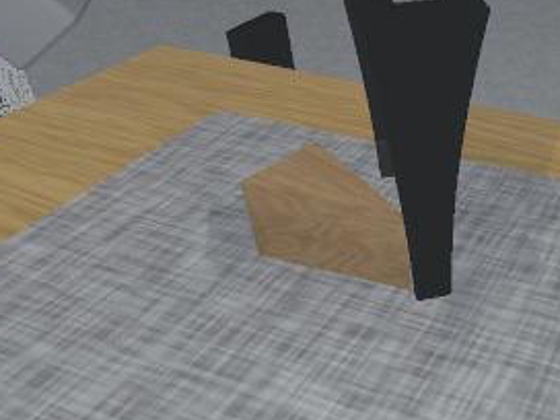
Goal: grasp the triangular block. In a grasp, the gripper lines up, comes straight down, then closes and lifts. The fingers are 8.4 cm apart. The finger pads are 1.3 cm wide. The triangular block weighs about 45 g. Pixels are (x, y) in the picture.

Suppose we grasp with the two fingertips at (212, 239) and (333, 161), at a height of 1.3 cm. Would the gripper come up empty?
Yes.
